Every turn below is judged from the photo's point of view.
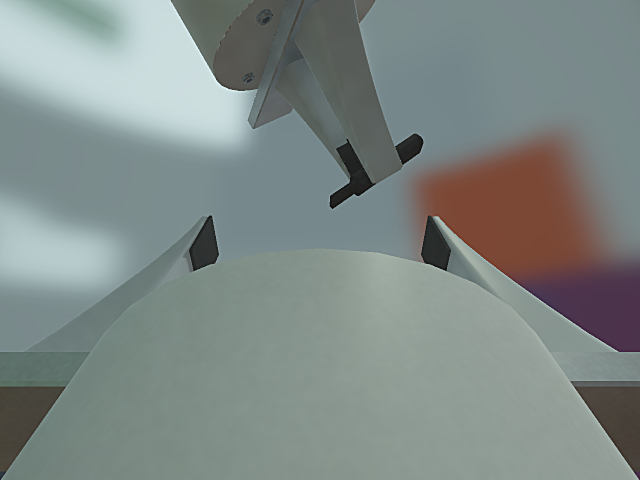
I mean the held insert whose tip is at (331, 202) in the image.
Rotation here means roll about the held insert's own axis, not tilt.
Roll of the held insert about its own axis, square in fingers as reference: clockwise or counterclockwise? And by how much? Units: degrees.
counterclockwise, 31°
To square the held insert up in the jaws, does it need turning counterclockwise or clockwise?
clockwise
